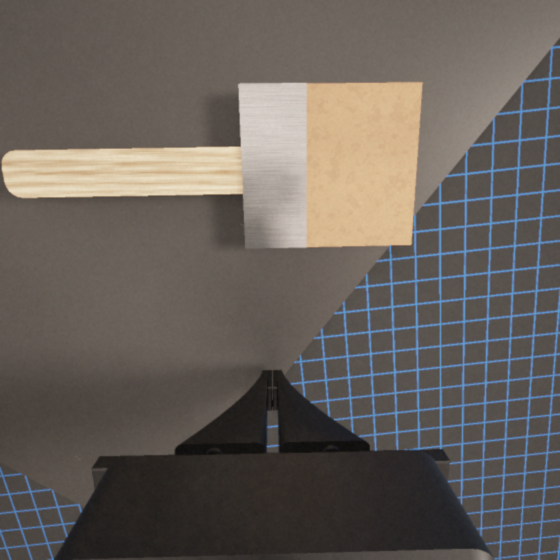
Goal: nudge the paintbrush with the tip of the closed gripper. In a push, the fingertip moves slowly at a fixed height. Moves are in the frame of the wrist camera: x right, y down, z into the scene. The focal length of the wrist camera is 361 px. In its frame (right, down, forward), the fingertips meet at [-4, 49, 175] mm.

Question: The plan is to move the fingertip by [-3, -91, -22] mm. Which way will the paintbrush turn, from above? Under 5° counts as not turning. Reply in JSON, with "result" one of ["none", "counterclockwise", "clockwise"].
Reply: {"result": "none"}
